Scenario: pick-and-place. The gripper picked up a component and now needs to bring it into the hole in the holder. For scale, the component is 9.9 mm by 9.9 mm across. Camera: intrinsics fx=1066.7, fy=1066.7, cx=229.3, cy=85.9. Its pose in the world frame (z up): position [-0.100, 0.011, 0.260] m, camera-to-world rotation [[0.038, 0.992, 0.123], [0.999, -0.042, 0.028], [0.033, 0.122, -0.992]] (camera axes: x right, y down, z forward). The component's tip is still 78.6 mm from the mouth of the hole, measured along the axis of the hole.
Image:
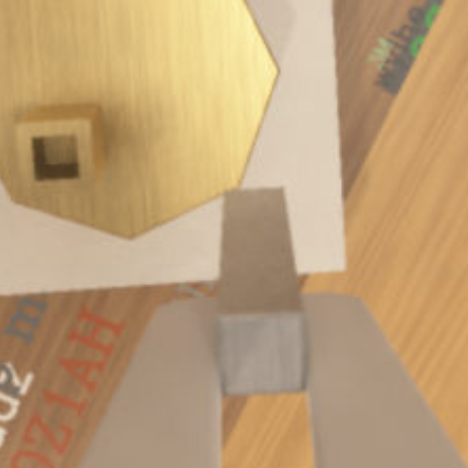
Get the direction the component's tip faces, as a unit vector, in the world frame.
[-0.05, 0.05, -1.00]

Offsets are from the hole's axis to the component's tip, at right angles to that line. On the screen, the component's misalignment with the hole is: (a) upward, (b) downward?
(a) upward

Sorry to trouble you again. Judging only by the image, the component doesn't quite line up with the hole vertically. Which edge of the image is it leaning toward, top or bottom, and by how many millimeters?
Top, 4.9 mm

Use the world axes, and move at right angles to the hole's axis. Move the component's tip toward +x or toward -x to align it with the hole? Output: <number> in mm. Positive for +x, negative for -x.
3.3

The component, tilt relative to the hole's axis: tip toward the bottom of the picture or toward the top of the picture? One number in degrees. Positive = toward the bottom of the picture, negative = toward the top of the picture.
-3.0

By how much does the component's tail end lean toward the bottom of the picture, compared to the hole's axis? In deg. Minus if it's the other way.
3.0

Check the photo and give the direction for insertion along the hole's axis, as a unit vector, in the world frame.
[0.00, 0.00, -1.00]

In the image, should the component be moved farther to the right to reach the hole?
No

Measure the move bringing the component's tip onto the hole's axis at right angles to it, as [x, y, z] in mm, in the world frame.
[3.3, -43.0, 0.0]

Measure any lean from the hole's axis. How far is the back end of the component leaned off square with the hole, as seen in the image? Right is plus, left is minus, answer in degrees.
-2.5°

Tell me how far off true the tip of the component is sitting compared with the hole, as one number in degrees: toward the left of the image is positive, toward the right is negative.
-2.5°

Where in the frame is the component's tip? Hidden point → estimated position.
[255, 216]

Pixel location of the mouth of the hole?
[55, 157]

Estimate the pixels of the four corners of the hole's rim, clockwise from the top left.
[30, 137], [76, 134], [79, 178], [34, 181]

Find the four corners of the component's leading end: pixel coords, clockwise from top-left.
[227, 191], [281, 189], [283, 241], [229, 243]

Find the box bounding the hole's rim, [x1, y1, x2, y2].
[30, 134, 79, 181]

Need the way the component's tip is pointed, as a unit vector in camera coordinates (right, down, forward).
[0.01, -0.17, 0.98]

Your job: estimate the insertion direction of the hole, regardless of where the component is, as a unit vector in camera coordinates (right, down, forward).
[-0.03, -0.12, 0.99]

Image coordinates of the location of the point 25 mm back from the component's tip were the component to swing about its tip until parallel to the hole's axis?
[265, 259]

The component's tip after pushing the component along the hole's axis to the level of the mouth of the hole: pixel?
[236, 136]
